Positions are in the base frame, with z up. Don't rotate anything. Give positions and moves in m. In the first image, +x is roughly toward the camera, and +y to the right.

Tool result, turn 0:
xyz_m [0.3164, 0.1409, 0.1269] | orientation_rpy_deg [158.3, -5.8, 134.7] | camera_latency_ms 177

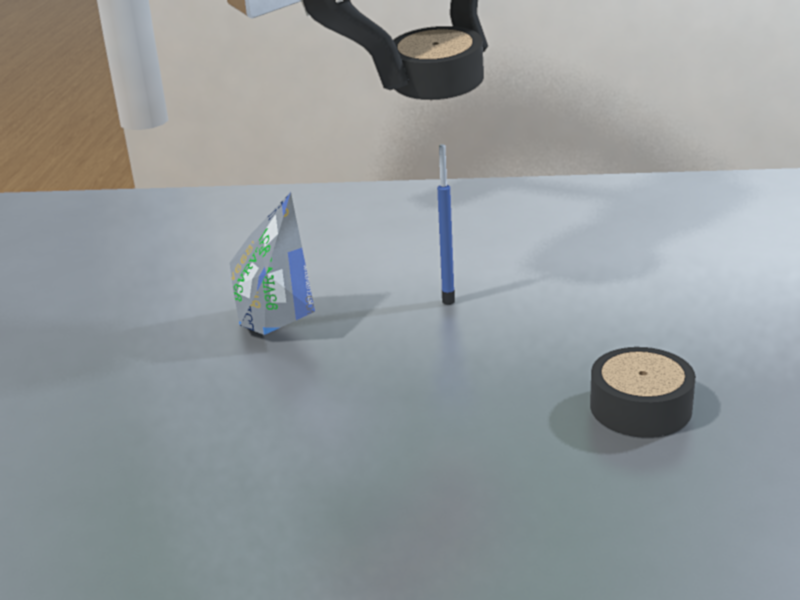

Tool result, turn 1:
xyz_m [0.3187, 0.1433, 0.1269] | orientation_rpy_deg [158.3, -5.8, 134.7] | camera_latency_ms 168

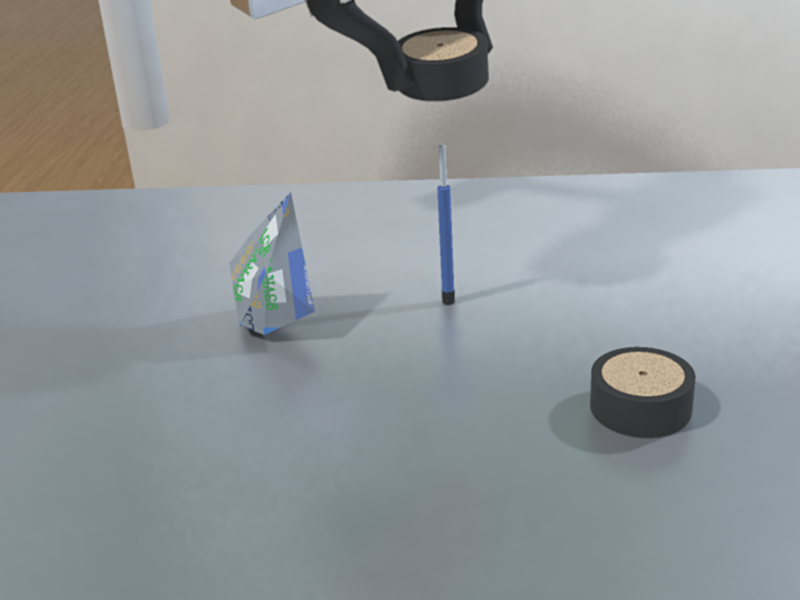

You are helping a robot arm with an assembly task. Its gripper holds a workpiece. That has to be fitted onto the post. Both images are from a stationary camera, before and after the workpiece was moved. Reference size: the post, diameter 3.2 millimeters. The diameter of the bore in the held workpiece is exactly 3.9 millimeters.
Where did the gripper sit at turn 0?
[0.3164, 0.1409, 0.1269]
